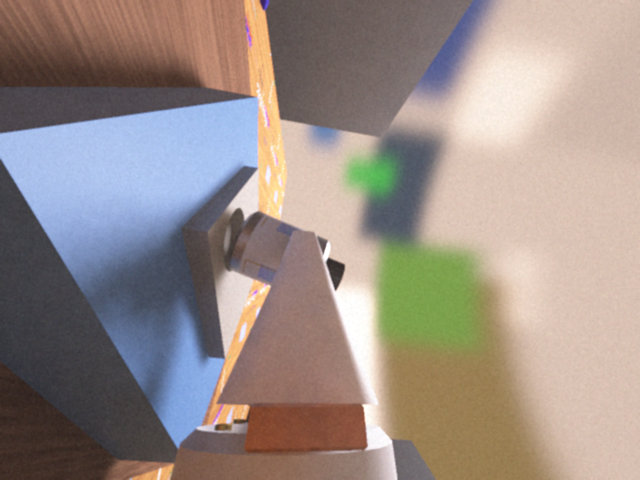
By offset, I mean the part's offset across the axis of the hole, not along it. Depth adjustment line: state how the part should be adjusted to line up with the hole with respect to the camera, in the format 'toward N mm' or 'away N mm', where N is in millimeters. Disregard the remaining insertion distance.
away 9.1 mm

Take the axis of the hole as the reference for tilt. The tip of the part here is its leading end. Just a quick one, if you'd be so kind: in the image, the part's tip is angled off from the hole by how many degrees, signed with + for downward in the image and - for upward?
-14.9°
